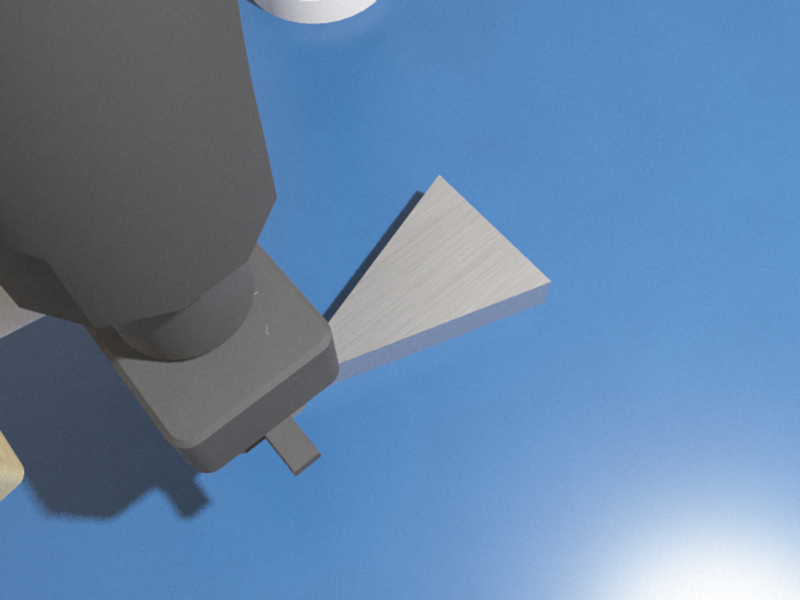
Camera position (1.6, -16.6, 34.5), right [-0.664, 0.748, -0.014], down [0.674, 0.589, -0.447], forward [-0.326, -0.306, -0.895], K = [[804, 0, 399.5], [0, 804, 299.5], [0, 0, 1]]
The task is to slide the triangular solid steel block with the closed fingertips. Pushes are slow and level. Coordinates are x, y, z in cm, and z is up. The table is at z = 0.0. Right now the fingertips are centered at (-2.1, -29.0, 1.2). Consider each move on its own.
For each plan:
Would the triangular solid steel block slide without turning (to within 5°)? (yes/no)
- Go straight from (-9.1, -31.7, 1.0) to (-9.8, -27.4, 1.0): no
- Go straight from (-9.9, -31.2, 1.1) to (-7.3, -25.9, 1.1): no
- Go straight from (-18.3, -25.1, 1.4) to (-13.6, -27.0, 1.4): yes
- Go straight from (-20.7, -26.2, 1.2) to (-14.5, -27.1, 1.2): yes
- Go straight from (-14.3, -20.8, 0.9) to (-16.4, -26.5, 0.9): no
